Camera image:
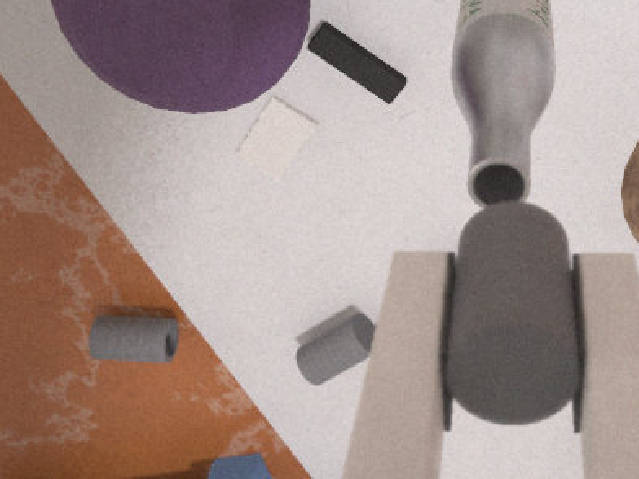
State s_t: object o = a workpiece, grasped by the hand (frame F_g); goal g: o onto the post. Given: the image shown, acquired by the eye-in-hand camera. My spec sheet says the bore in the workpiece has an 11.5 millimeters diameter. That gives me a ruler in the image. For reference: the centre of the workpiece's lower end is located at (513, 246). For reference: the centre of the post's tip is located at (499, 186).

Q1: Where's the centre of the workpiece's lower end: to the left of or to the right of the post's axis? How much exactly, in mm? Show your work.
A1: Leading end at (513, 246), post at (499, 186)
Gap along the axis ≈ 23.0 mm
Pushed straight on, it lands at (514, 165)
Its miss has a component of 14.7 px to the right
Scale that way ≈ 6.18 px/mm
Offset = 14.7 / 6.18 = 2.4 mm
So: right, 2.4 mm
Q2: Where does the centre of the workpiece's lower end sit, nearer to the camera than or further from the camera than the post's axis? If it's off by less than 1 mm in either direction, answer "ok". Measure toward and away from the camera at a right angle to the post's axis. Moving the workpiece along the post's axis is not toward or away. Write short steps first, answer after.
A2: Leading end at (513, 246), post at (499, 186)
Gap along the axis ≈ 23.0 mm
Pushed straight on, it lands at (514, 165)
Its miss has a component of 21.2 px nearer to the camera
Scale that way ≈ 5.33 px/mm
Offset = 21.2 / 5.33 = 4.0 mm
So: nearer
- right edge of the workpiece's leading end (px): (568, 248)
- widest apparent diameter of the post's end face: 64 px
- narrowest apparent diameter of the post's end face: 54 px
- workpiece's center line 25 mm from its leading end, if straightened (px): (512, 370)
